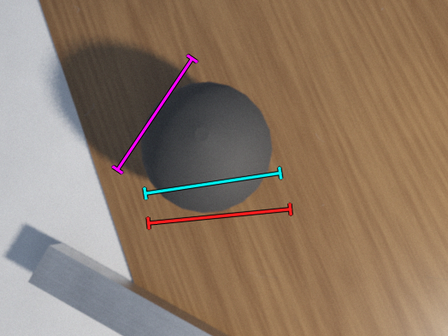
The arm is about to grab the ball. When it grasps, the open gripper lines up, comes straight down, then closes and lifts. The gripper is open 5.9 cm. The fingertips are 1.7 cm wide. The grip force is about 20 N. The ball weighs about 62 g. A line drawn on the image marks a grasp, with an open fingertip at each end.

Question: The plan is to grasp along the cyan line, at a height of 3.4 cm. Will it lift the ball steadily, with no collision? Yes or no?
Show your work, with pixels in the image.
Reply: Open fingertips: [145, 193] and [280, 173]
Way in: clear.
The fingers overlap it by 2.3 cm from their tips.
Width at the pads: 5.3 cm
Once gripped, the pads press on it about 20° from head-on.
Weight: about 62 g
Center of mass: [207, 147], 1.7 cm horizontally from the middle of where it's gripped
The pads can hold that.
Answer: Yes
